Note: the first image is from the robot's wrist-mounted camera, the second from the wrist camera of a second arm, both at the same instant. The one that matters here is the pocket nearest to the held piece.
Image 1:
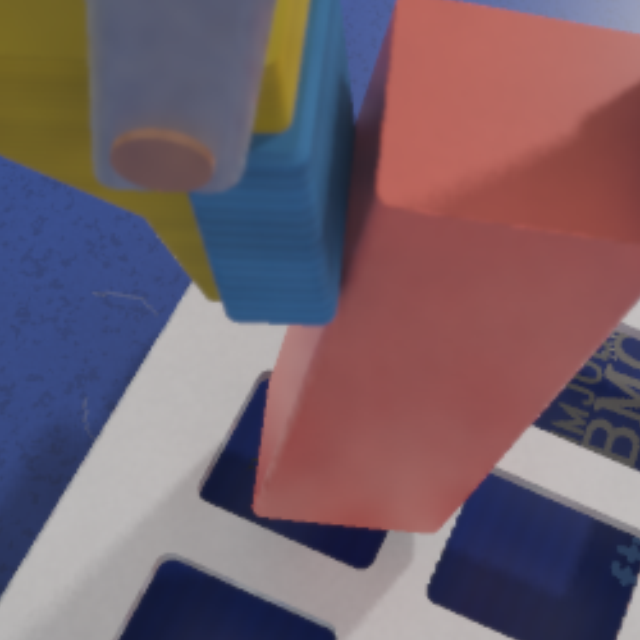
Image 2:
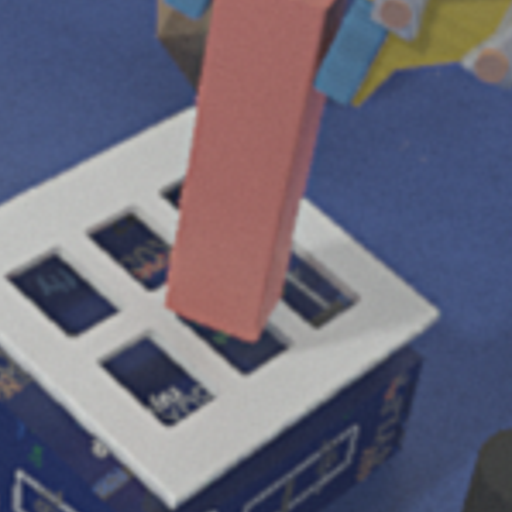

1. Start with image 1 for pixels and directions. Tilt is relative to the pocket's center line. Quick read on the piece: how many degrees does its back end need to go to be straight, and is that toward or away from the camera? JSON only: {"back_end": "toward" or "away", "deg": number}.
{"back_end": "away", "deg": 3.5}

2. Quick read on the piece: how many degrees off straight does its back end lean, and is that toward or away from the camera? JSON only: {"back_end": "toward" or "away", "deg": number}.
{"back_end": "toward", "deg": 3.5}

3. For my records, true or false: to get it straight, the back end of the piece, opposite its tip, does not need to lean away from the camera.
False

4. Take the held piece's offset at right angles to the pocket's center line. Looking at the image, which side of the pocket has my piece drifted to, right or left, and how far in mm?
Right, 4 mm

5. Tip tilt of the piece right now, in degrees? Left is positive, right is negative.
+7.9°

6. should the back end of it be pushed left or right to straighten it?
left

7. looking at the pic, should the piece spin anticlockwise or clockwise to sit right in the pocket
clockwise

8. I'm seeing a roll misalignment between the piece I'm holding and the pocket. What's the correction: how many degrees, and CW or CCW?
20.3° CW
